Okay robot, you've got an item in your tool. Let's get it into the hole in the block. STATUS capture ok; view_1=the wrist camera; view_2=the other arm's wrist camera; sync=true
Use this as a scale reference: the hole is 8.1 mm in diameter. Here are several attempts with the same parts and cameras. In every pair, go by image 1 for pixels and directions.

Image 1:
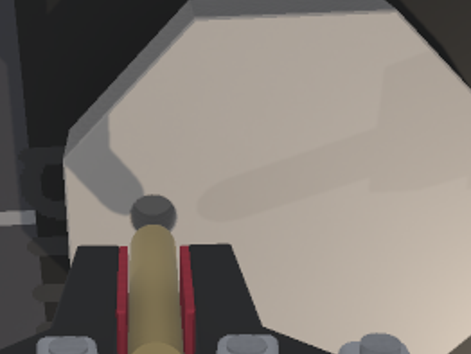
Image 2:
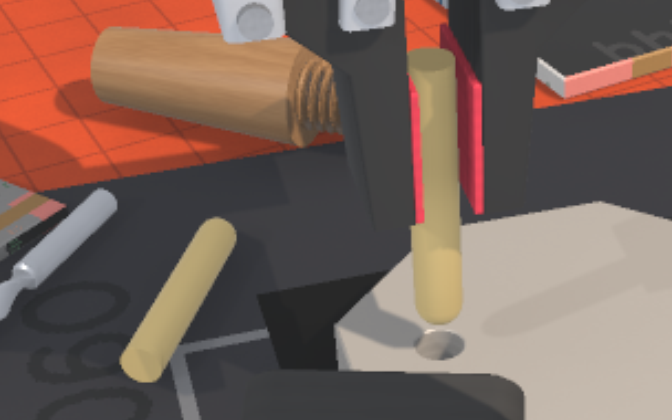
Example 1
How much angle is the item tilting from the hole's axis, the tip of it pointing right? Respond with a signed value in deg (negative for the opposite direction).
0

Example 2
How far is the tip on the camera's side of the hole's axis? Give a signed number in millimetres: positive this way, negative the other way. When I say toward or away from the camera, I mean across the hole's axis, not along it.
-1.7

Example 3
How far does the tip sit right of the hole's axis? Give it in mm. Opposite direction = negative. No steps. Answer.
-0.2
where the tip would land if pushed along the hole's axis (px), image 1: [152, 225]

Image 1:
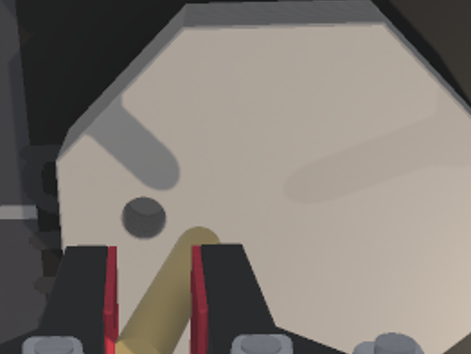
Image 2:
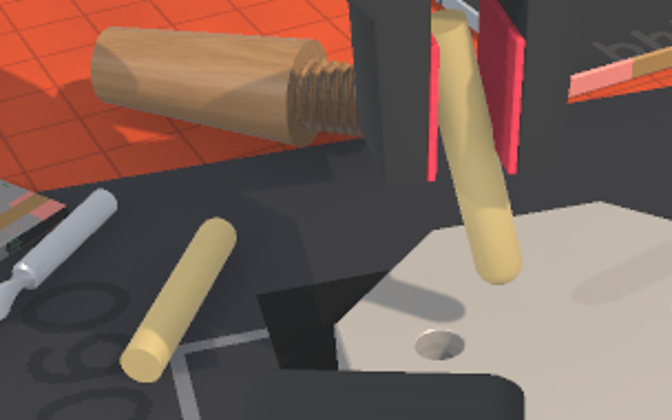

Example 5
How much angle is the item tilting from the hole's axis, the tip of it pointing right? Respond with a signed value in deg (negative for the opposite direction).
11

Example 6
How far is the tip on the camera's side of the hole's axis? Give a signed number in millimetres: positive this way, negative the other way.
1.3

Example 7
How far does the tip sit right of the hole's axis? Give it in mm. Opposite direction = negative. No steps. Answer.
10.9
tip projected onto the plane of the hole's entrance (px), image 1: [204, 218]

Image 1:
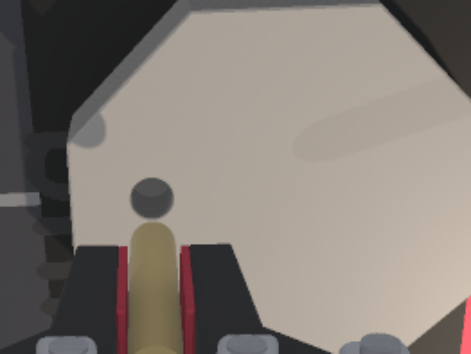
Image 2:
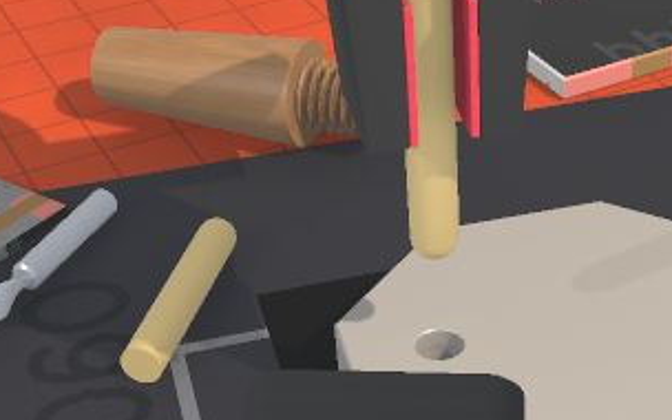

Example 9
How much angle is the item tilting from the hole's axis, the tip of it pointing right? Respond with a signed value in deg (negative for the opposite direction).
0

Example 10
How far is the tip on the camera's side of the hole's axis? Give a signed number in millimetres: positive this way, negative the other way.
0.0

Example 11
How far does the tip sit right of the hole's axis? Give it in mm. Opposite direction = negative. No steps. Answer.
0.0
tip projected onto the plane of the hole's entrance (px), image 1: [151, 198]
